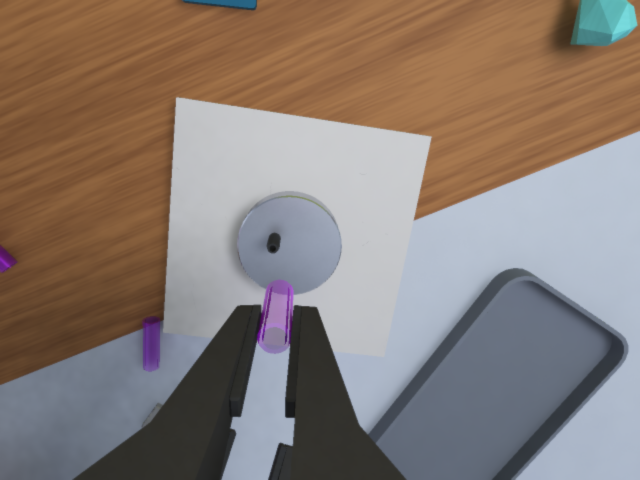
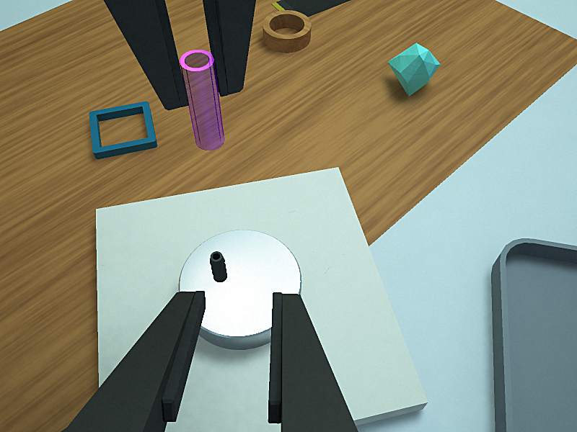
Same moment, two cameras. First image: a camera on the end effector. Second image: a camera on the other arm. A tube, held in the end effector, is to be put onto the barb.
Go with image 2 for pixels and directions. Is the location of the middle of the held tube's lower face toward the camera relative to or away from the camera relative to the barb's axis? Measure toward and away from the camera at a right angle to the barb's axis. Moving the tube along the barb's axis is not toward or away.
Away
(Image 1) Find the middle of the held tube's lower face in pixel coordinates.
[279, 292]
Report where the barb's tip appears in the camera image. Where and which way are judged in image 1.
[272, 248]
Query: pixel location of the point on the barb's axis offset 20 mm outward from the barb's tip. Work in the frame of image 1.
[269, 263]
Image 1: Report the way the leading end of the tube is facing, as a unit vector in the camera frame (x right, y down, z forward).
[-0.04, -0.29, 0.96]
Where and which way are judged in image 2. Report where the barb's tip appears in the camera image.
[216, 256]
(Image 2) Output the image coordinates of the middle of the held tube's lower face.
[210, 140]
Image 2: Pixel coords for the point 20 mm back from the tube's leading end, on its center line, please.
[201, 90]
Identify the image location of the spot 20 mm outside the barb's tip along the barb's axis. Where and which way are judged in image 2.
[210, 228]
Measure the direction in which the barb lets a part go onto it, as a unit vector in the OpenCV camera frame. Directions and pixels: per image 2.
[-0.01, 0.59, 0.81]
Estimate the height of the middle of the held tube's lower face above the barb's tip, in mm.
59.6 mm
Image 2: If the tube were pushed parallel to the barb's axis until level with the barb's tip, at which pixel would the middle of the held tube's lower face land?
[227, 243]
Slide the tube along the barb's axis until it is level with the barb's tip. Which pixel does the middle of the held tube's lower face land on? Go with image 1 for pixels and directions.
[285, 240]
